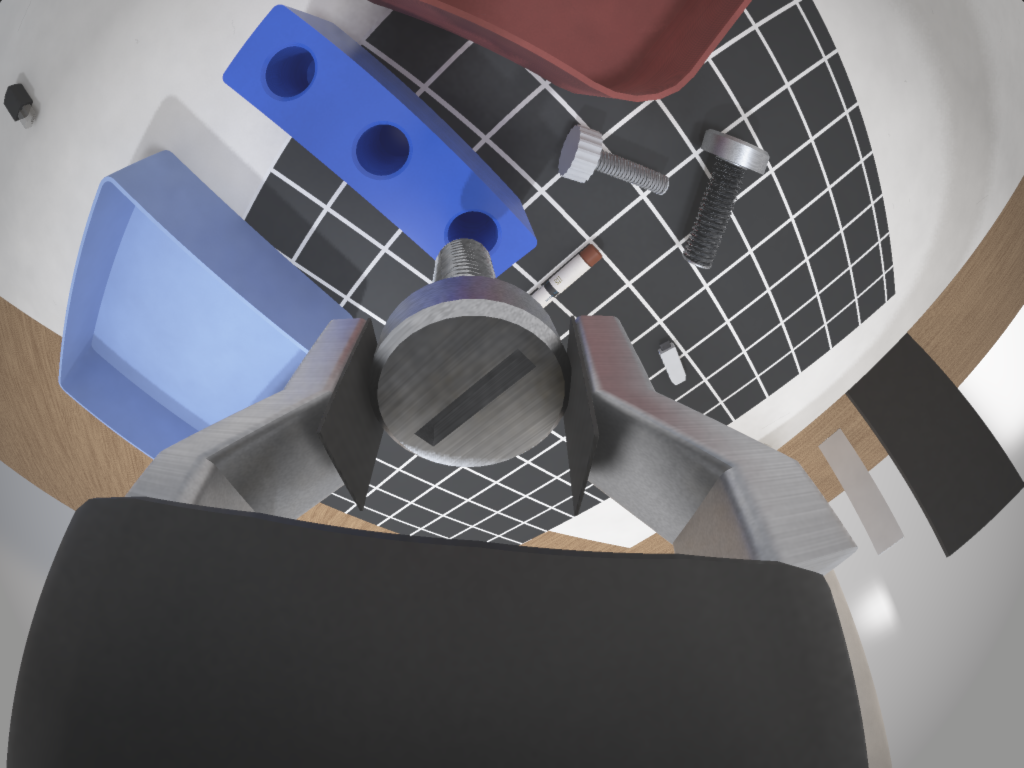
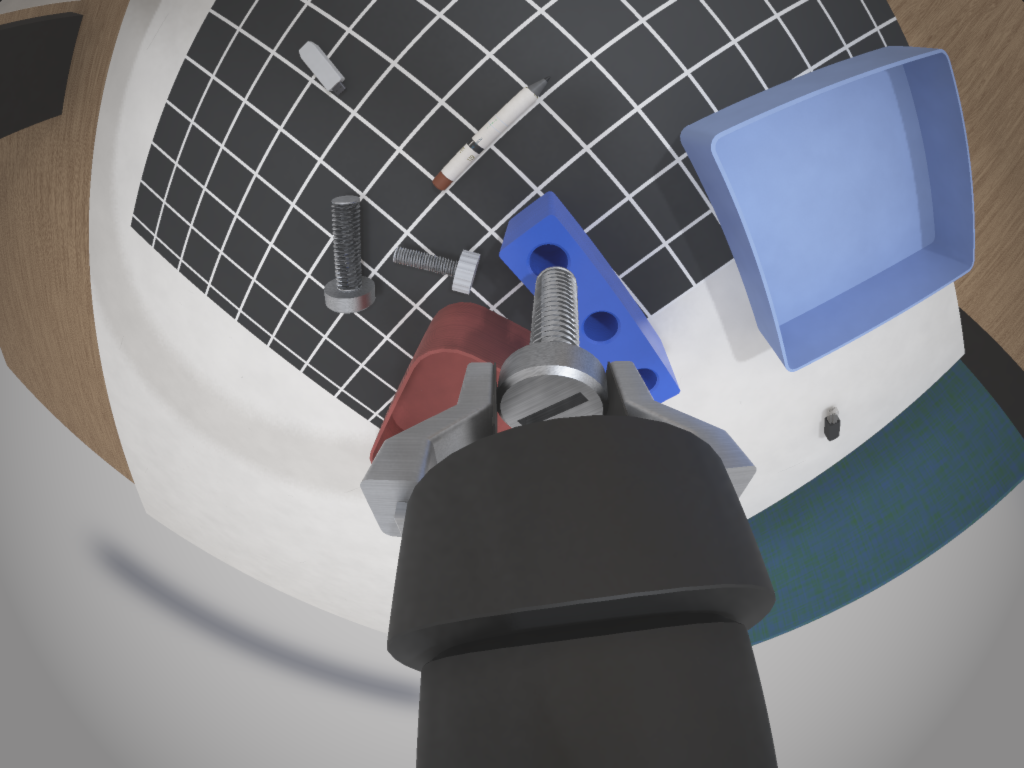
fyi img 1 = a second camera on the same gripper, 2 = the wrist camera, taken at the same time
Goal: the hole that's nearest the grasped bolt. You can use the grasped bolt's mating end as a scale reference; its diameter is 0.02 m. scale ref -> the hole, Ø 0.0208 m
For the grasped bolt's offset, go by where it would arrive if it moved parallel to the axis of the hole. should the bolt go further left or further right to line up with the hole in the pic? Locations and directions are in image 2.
further left

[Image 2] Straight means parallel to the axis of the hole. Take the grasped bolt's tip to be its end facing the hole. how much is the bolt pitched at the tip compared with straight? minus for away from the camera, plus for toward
+7°

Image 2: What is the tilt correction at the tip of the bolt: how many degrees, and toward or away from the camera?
7° away from the camera

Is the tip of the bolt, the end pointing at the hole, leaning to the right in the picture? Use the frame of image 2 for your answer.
Yes
